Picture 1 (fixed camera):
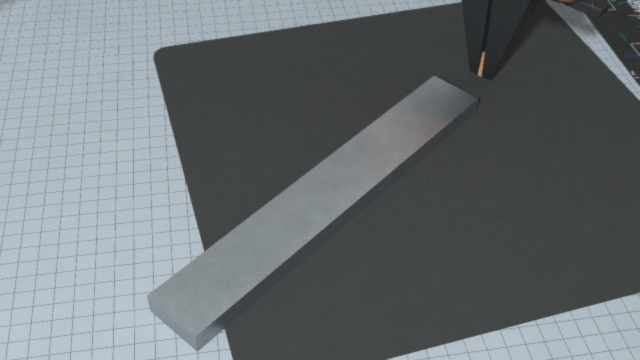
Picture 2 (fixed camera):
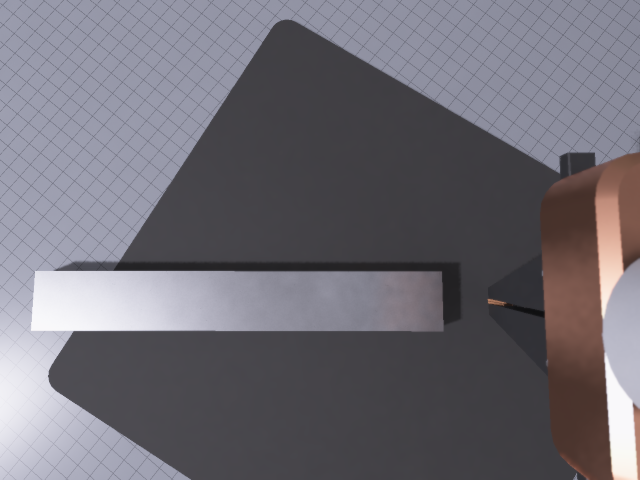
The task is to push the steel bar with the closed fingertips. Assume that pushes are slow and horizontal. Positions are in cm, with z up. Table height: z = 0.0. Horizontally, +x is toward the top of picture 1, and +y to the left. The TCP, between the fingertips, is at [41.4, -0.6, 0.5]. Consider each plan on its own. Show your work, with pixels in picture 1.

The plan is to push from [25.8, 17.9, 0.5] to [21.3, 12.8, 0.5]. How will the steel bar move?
Center of mass: [334, 191]
Path: [172, 247] to [266, 322]
Looking along the push, its line passes 8.8 cm right of the center of mass.
Pushing on the right turns it counterclockwise.
Answer: It slides, and turns counterclockwise by about 25° (seen from above).

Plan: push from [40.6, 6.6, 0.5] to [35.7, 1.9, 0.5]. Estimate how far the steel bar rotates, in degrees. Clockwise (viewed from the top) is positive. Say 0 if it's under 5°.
Center of mass: [334, 191]
Path: [374, 79] to [455, 129]
Looking along the push, its line passes 9.4 cm left of the center of mass.
Pushing on the left turns it clockwise.
Answer: 17

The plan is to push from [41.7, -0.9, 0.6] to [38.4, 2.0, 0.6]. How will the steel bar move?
Center of mass: [334, 191]
Path: [484, 70] to [448, 100]
The line of the push goes through the center of mass.
That leaves almost no lever to turn it.
Answer: It slides along with almost no turn.
